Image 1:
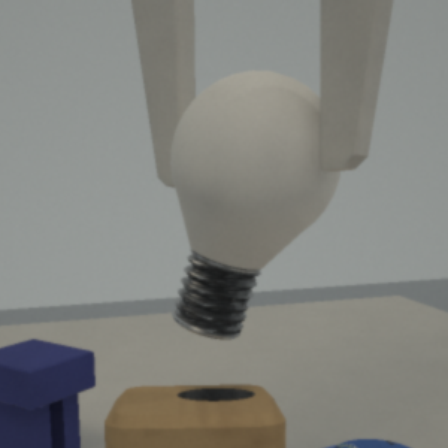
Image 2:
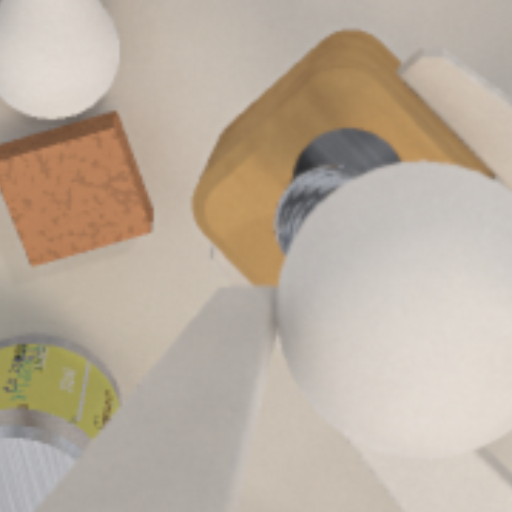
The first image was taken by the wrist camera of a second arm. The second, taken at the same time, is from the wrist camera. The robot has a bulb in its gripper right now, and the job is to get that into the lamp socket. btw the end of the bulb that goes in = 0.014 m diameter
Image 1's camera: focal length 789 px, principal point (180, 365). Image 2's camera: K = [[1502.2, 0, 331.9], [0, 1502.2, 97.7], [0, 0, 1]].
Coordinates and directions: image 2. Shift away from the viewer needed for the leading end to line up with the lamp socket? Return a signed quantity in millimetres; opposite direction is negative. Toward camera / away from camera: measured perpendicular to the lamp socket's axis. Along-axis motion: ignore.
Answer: -0.6
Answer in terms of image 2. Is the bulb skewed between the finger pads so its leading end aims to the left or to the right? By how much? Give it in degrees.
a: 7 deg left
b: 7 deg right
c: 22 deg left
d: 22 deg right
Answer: c
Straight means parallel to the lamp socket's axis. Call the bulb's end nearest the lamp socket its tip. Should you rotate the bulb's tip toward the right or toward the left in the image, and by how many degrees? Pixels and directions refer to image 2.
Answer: Toward the right, 21°
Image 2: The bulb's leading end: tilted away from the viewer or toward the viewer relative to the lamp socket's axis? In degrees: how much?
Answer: 5 deg away
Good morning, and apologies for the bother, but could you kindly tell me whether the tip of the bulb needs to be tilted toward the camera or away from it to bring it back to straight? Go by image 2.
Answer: Toward
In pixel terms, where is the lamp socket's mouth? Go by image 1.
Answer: (216, 394)
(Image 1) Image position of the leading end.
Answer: (205, 325)
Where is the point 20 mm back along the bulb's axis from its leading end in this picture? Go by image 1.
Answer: (236, 224)
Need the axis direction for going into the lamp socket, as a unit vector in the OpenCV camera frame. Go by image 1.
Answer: [0.02, 0.99, 0.13]
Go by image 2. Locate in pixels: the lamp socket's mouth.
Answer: (349, 183)
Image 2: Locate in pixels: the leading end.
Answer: (326, 218)
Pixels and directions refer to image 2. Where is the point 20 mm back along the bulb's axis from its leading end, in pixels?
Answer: (383, 271)
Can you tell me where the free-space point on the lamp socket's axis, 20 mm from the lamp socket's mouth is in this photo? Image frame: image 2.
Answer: (341, 236)
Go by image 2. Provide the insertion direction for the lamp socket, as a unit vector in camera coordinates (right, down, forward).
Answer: [0.06, -0.25, 0.97]
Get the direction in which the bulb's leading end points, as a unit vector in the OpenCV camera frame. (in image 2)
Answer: [-0.31, -0.22, 0.92]
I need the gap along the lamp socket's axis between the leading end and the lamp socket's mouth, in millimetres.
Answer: 13.0
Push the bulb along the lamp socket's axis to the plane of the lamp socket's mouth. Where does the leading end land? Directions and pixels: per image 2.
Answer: (332, 184)
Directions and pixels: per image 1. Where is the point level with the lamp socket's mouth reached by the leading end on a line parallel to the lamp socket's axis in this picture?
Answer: (206, 393)
